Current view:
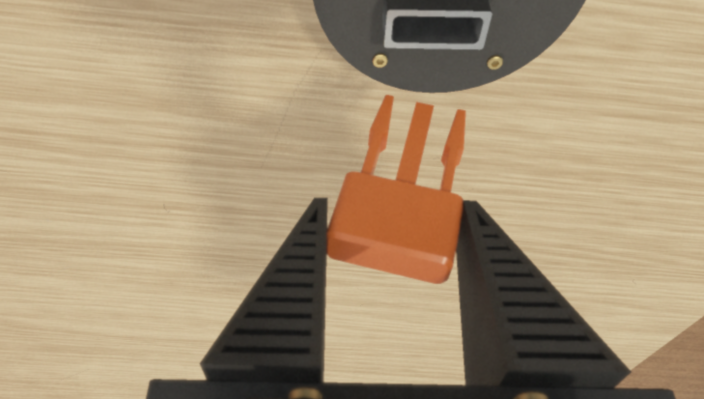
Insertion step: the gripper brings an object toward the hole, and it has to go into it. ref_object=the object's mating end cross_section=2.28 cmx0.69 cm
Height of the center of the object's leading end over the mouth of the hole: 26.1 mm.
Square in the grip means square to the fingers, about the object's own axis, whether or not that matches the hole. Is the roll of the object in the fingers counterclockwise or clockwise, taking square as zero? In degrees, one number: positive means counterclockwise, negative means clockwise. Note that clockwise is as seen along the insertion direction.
-1
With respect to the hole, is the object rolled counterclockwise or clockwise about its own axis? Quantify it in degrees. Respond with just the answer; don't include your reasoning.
1° clockwise
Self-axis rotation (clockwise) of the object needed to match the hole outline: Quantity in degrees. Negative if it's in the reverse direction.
-1
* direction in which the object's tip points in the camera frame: [0.26, -0.77, 0.58]
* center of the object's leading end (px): [423, 112]
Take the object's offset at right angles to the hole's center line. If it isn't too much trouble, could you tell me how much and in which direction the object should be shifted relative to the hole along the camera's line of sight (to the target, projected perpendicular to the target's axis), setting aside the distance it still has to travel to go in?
4.9 mm toward the camera
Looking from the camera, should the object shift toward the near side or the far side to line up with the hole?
Near side
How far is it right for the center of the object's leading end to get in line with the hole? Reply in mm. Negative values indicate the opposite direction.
+6.2
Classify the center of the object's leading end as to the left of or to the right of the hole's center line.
left
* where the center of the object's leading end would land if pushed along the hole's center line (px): [416, 49]
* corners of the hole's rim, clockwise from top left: [393, 15], [484, 17], [478, 44], [390, 42]
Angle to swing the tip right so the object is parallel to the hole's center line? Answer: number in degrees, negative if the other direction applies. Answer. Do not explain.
-13
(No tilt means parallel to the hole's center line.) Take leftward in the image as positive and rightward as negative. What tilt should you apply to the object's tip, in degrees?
13°
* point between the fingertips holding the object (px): [393, 213]
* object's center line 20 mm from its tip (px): [409, 168]
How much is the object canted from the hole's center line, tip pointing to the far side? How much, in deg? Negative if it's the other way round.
+4
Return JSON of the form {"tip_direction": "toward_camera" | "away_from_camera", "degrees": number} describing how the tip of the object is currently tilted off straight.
{"tip_direction": "away_from_camera", "degrees": 4}
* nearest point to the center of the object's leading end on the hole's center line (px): [446, 93]
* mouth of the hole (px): [436, 30]
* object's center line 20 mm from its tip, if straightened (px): [430, 171]
